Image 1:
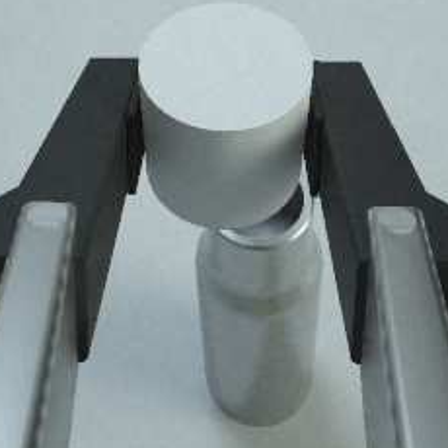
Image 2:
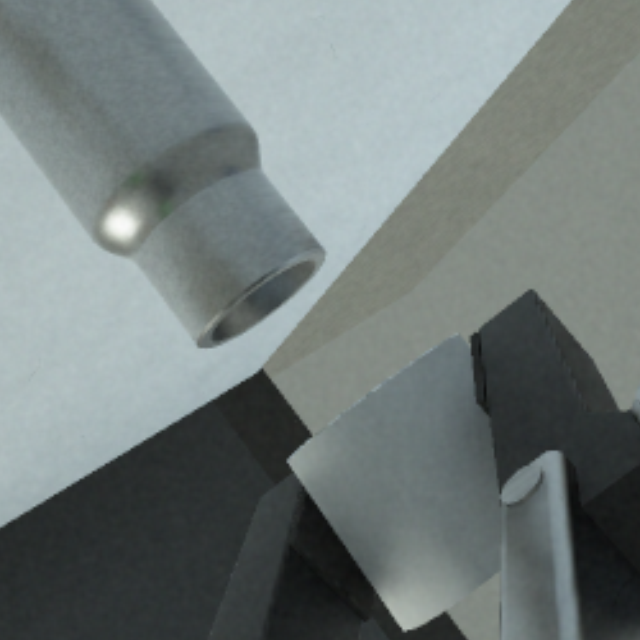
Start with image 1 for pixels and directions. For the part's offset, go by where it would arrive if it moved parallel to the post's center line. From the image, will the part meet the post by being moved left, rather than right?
No

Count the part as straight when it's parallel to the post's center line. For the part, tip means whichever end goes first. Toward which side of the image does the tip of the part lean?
Left

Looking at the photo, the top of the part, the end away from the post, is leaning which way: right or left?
right

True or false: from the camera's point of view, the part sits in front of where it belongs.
True

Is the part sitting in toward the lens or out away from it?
in
